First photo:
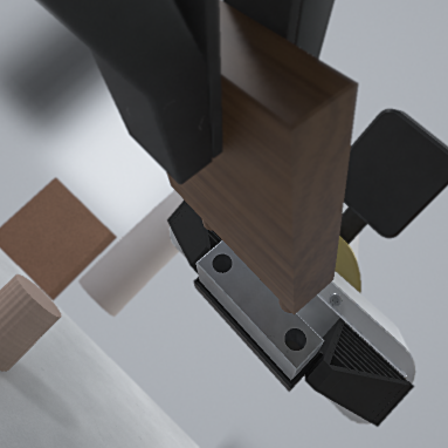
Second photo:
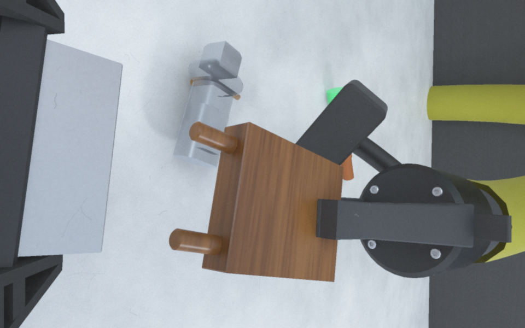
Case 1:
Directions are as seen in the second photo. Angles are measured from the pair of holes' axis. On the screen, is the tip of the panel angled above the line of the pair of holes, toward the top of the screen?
Yes

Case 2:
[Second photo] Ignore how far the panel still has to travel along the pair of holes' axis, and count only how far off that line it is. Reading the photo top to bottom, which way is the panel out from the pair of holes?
Toward the bottom

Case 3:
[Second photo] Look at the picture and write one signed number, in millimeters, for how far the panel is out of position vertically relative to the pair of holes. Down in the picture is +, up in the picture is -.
+3.9 mm

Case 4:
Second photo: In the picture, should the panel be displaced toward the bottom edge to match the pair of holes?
No
